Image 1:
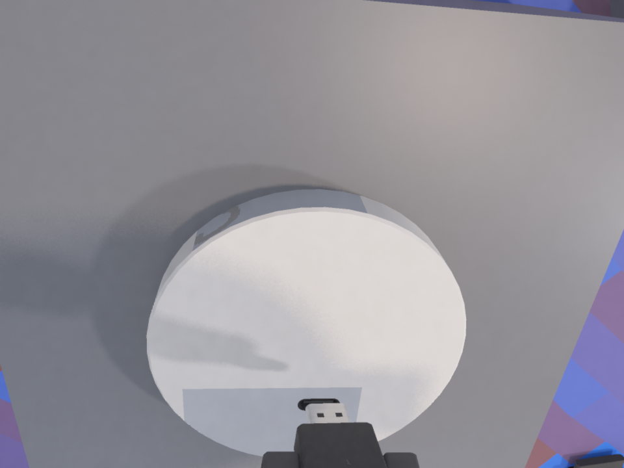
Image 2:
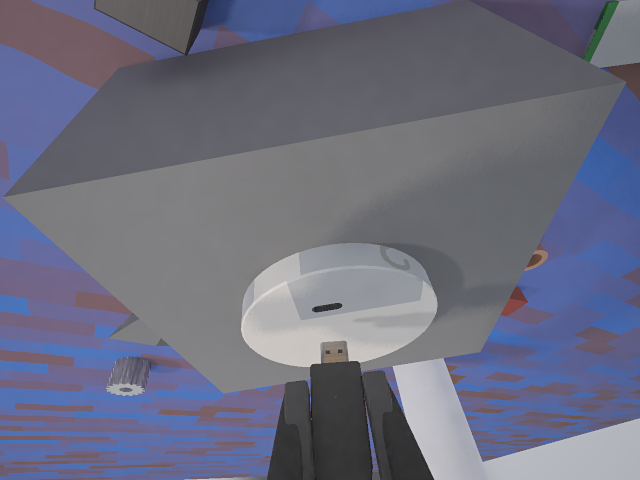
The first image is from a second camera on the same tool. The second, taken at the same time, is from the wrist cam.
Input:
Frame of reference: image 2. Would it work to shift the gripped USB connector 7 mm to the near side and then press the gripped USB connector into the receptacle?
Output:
Not yet. Tilt the gripped USB connector's back end 4° right and 3° to the near side, pivoting on its tip. Turn it 4° counterclockwise, as seen from its back end. Then make that move, and slide it straight in.

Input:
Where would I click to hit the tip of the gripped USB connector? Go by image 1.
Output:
[325, 407]

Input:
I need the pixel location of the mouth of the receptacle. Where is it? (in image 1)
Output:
[318, 404]

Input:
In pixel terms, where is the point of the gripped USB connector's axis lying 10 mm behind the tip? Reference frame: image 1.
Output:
[335, 447]

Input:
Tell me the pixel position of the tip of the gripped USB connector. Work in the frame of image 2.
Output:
[333, 342]

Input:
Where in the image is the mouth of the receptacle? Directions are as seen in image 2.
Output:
[327, 307]

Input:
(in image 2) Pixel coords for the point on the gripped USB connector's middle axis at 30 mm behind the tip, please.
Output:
[342, 461]

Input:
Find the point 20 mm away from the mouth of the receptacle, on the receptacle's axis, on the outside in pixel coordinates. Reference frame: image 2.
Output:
[336, 373]

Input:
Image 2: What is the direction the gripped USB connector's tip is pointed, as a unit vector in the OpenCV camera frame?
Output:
[-0.04, -0.76, 0.64]

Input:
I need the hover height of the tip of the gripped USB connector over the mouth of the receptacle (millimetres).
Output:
8 mm

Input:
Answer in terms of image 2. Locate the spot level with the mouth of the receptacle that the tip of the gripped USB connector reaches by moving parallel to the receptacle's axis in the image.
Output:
[330, 319]

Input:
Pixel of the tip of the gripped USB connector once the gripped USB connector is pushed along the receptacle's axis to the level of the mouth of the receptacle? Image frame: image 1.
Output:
[321, 378]

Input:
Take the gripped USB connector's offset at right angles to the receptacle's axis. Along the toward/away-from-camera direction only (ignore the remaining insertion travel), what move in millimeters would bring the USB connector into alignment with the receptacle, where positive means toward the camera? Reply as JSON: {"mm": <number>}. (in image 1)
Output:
{"mm": -7}

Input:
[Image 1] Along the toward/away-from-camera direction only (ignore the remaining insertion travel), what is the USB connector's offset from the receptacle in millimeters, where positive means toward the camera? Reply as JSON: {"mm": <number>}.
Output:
{"mm": 7}
